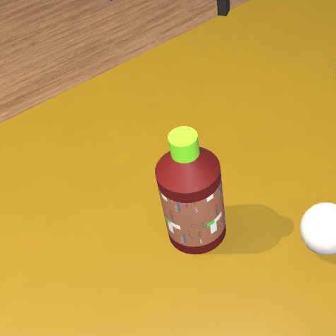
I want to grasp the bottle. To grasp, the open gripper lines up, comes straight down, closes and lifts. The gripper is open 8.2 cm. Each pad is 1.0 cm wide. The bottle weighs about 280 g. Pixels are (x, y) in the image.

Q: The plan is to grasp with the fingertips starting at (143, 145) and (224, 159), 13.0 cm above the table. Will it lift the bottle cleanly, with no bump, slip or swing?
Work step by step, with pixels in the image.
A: Way in: clear.
The fingers overlap it by 1.9 cm from their tips.
Width at the pads: 2.7 cm
Once gripped, the pads press on it head-on.
Weight: about 280 g
Center of mass: (192, 196), 0.3 cm horizontally from the middle of where it's gripped
The pads can hold that.
Answer: Yes
